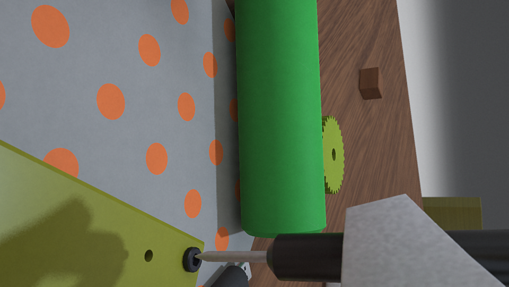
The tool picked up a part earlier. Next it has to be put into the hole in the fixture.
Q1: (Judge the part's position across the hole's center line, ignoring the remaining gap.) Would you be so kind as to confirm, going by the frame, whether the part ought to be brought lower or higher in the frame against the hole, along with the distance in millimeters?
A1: Lower, 1 mm
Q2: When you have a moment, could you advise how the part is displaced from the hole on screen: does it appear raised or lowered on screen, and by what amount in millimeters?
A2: Raised, 1 mm
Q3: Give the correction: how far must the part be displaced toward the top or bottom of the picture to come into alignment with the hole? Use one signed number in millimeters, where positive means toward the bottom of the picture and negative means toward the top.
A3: +1 mm
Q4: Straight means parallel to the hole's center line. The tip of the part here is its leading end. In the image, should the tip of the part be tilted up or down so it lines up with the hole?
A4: up
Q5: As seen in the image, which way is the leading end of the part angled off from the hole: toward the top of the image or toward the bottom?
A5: bottom
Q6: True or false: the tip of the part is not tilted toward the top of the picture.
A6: True
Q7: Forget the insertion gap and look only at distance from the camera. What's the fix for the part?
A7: Move it away from the camera.
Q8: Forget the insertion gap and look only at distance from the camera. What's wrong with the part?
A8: Too close to the camera.
